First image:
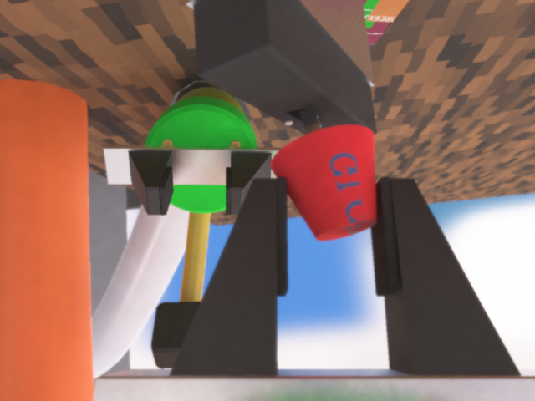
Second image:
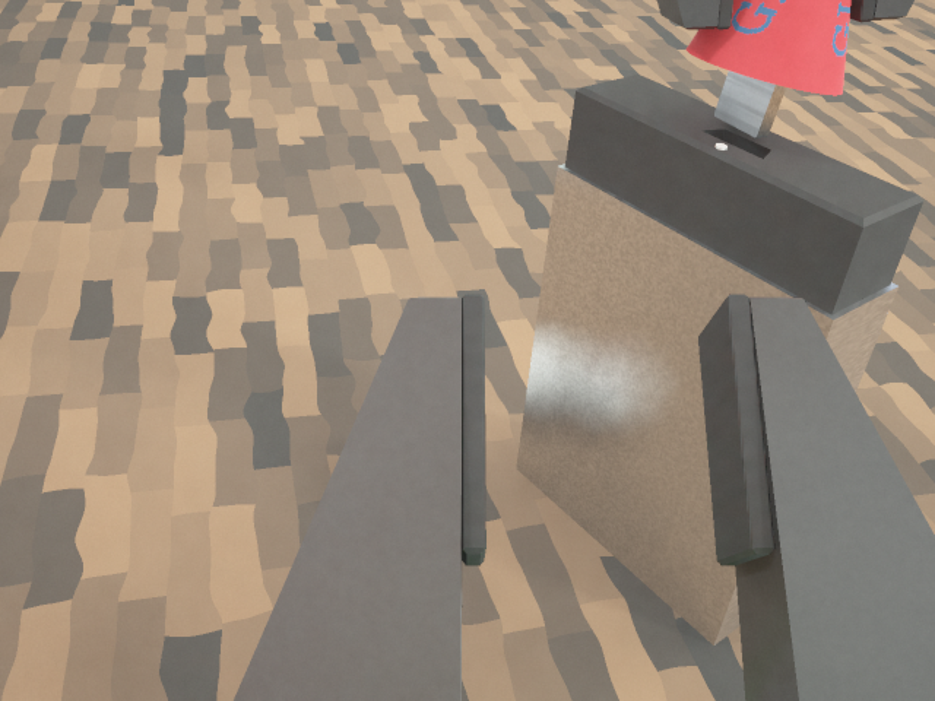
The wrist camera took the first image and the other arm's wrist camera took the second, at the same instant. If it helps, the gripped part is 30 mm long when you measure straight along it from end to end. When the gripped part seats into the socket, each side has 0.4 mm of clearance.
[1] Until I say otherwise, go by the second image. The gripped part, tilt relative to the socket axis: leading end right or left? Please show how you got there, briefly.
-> Leading end at [742, 127]
20 mm back along its center line: [784, 10]
If it were straight, that would be at [772, 11]
The difference has a component of 11.7 px right
At about 6.27 px/mm, that's 11.7 / 6.27 = 1.9 mm
Its rear end leans asin(1.9 / 20) = 5° that way, so its leading end points left
Answer: left
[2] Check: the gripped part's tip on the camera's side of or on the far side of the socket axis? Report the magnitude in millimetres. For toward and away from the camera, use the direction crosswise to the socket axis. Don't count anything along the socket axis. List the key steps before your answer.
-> The second image: leading end at [742, 127], socket at [739, 141]
The first image: leading end at [310, 118], socket at [305, 117]
Let g be the gap along the axis, d the offset away from the second image's camera, and s the offset to the right in the second image
s ≈ -0.2 mm
In the second image it looks 2.4 mm out along the axis: 0.93 g + 0.36 d = 2.4
In the first image it looks 0.6 mm out along the axis: 0.93 g - 0.31 d + 0.2 s = 0.6
Solving: g = 1.6 mm, d = 2.6 mm
Answer: far side, 2.6 mm
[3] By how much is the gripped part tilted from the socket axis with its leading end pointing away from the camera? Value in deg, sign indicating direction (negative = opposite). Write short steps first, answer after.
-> If it were straight, the gripped part would be seen about 70° from end-on
It's seen about 80° from end-on
Its rear end leans 80 - 70 = 10° away from the camera, so its leading end points towards the camera
Answer: -10
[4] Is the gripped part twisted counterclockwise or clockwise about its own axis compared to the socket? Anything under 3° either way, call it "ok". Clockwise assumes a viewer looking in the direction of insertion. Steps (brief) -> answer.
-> Across its leading end, its midline runs from [734, 126] to [749, 129]
Matched to the socket, that would run from [736, 127] to [747, 128]
So it's rolled about 17° clockwise
Answer: clockwise
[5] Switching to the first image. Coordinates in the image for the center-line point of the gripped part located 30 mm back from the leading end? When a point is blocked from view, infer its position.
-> [345, 229]
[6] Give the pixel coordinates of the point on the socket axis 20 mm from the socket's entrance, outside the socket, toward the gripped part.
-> [313, 191]
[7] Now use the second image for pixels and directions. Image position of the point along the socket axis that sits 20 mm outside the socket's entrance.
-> [769, 25]
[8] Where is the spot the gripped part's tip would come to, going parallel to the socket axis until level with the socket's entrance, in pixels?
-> [740, 136]
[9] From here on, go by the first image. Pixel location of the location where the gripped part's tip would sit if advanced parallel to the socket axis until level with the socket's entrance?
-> [310, 113]
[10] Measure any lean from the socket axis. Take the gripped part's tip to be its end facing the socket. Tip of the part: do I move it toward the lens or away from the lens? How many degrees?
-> Toward the lens, 6°
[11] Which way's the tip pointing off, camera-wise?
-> Away from the camera.
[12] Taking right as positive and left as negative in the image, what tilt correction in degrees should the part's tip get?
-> 10°
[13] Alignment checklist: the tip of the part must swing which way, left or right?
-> right
